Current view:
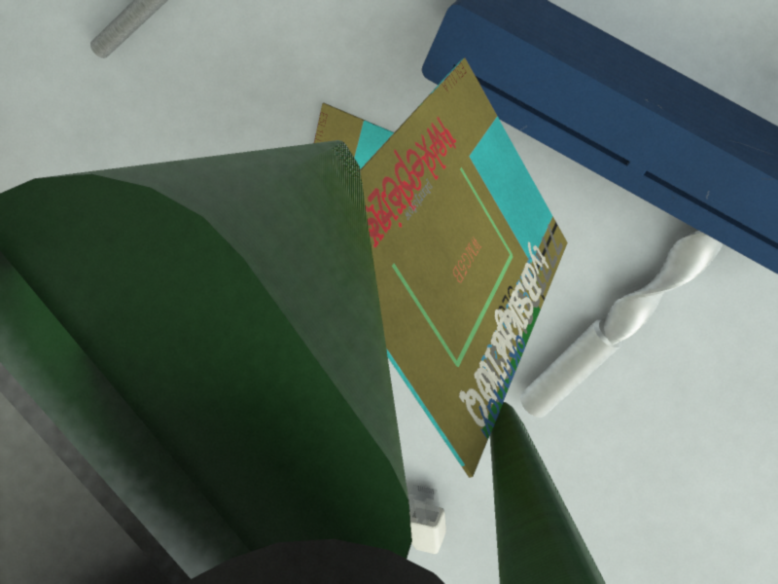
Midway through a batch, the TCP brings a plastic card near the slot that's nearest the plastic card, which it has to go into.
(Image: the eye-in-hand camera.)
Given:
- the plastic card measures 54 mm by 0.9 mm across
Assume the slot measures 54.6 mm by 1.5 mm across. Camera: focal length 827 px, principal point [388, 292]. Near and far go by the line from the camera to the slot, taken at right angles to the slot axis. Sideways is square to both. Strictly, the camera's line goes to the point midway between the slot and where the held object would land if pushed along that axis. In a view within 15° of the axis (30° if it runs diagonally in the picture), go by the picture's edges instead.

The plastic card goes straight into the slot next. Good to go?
No. Roll the plastic card 34 degrees counterclockwise, as seen from its rear end. Then push it straight in.
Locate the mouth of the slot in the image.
[539, 115]
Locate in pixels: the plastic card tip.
[517, 154]
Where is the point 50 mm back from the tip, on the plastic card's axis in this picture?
[456, 255]
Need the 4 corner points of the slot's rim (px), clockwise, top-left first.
[456, 65], [626, 160], [623, 164], [454, 70]
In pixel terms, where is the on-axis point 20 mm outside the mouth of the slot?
[522, 144]
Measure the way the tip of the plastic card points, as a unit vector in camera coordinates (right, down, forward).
[0.36, -0.54, 0.76]
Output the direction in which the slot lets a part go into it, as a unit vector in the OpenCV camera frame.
[0.35, -0.54, 0.76]
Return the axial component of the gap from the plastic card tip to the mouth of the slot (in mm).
26.4 mm
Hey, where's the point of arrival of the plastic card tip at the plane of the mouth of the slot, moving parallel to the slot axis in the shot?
[539, 114]
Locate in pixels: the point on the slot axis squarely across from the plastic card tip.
[516, 155]
